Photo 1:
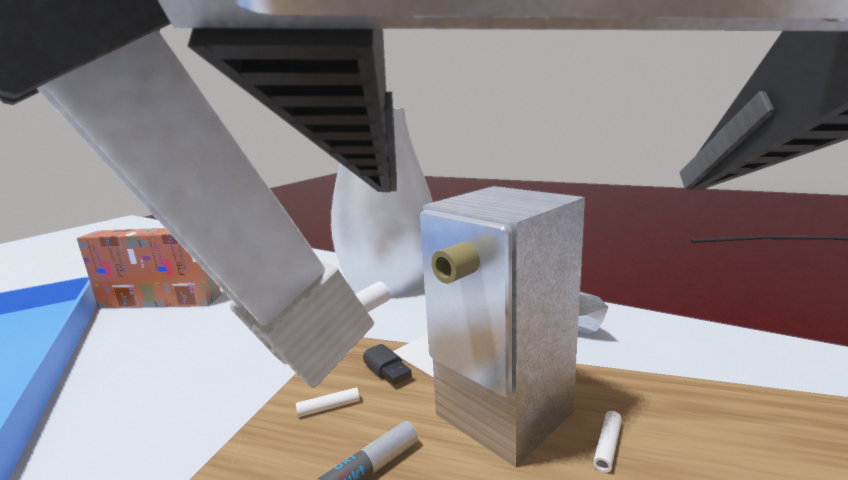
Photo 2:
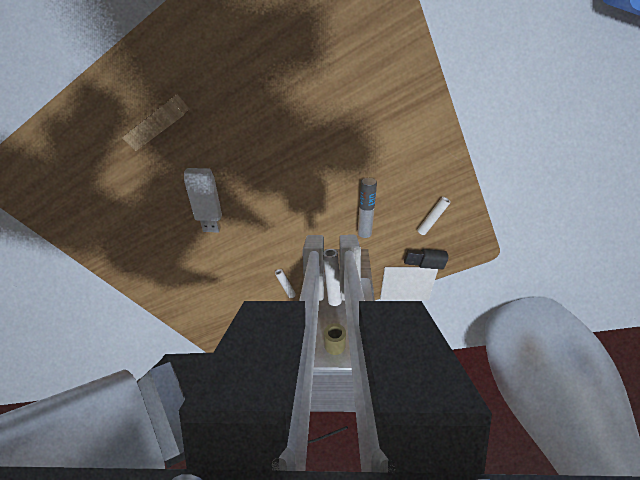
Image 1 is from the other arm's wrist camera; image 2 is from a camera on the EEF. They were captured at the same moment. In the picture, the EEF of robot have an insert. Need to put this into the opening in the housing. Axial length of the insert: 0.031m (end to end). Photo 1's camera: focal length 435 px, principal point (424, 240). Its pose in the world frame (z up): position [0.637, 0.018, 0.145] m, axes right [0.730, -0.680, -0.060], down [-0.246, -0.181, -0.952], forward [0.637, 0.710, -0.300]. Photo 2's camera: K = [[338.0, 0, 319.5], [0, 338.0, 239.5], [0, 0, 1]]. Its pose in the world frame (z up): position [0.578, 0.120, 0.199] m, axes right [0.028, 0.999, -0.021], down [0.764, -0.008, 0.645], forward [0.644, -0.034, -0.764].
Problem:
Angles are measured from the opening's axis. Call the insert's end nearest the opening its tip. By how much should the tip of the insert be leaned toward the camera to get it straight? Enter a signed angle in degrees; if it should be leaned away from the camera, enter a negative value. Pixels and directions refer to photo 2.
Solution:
-4°
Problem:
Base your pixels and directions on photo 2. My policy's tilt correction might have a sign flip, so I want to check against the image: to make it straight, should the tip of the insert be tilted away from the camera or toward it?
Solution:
The tip should be tilted away from the camera.
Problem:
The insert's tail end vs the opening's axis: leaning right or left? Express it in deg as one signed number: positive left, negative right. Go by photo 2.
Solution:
4
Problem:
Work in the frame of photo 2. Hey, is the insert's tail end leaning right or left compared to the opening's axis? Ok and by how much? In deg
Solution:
4° left
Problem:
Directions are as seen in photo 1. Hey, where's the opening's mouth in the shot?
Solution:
(443, 267)
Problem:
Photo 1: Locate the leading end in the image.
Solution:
(382, 291)
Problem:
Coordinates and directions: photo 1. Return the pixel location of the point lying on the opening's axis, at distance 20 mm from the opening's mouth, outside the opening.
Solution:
(400, 284)
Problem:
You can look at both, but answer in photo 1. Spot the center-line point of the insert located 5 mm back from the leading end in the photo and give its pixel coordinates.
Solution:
(370, 298)
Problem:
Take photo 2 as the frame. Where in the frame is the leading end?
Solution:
(335, 300)
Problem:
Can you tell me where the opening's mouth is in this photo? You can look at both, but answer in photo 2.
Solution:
(334, 332)
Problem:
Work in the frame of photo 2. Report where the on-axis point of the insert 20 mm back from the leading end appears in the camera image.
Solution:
(332, 270)
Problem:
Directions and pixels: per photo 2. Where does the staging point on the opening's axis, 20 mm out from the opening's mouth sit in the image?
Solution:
(334, 309)
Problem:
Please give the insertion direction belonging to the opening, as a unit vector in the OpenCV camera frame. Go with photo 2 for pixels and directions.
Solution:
[0.03, 0.76, 0.64]
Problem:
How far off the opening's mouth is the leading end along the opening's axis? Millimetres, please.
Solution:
27.3 mm
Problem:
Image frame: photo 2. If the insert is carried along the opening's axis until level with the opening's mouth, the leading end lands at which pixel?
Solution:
(334, 332)
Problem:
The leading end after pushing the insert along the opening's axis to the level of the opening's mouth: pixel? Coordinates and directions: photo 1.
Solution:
(443, 267)
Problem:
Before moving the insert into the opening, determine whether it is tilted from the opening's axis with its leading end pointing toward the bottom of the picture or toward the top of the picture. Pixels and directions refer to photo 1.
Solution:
up
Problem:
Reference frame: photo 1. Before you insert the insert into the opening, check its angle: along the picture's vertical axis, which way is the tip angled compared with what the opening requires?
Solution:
Up
